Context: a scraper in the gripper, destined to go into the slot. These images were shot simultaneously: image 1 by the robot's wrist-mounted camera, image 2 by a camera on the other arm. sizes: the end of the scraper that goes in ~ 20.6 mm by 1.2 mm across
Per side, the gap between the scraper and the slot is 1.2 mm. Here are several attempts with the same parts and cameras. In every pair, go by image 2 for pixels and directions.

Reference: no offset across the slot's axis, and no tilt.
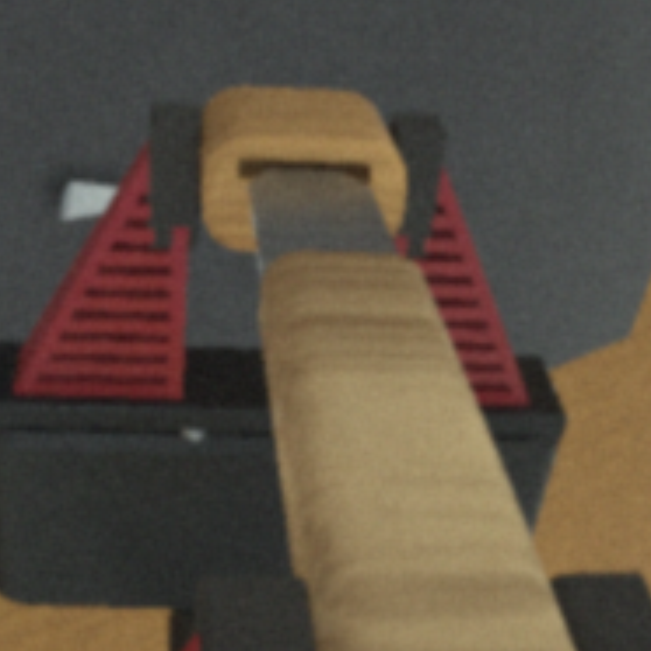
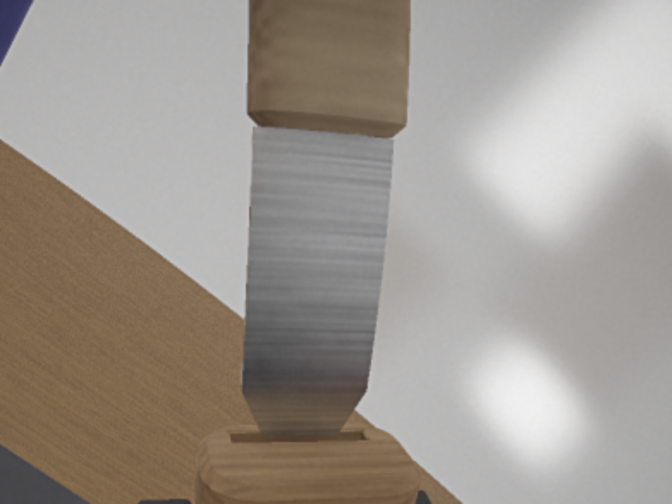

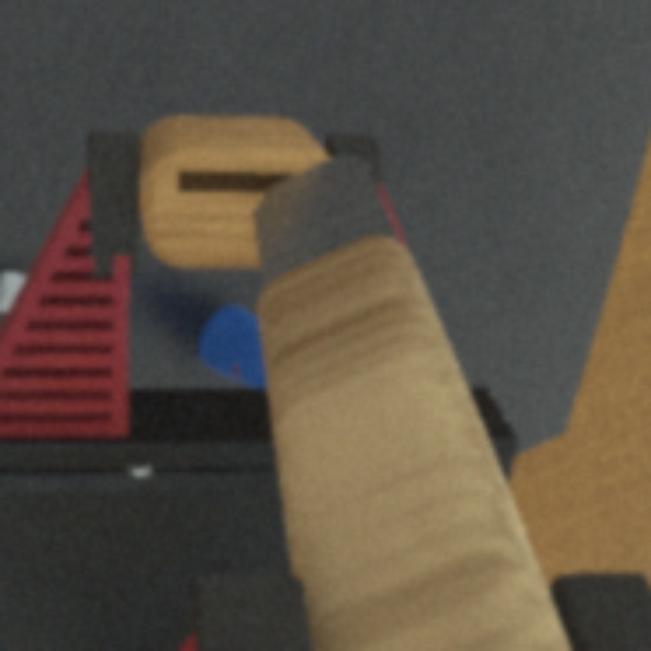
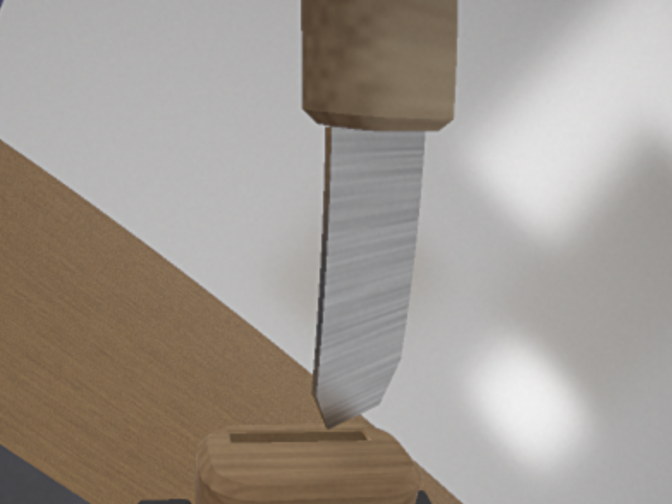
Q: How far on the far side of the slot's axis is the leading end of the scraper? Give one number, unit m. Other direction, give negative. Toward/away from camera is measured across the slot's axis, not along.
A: 0.0058

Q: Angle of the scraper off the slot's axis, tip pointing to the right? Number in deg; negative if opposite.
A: 1

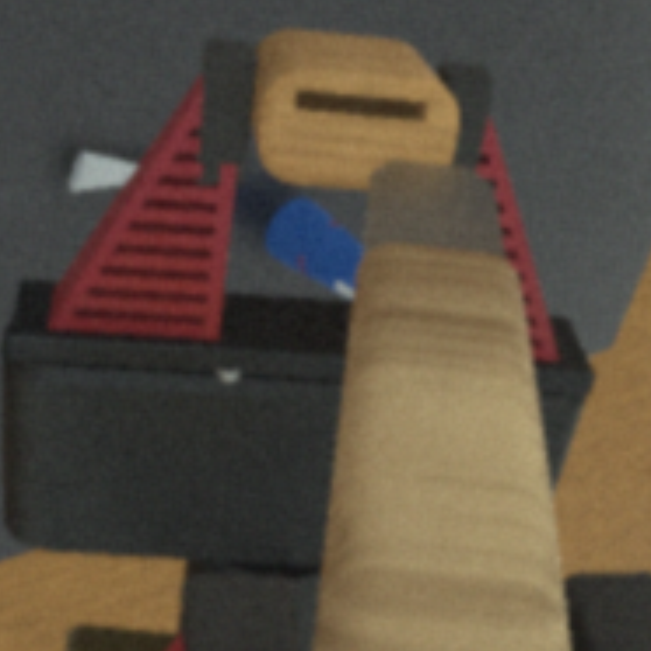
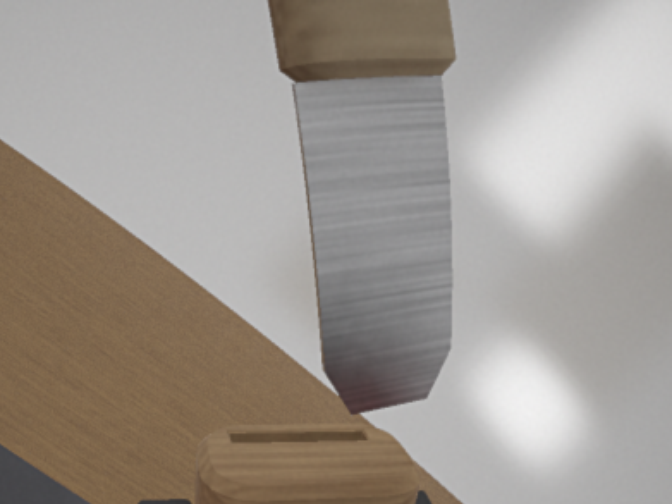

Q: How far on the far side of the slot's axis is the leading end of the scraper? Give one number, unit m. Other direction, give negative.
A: -0.0020

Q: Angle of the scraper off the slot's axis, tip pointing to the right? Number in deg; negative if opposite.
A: 9
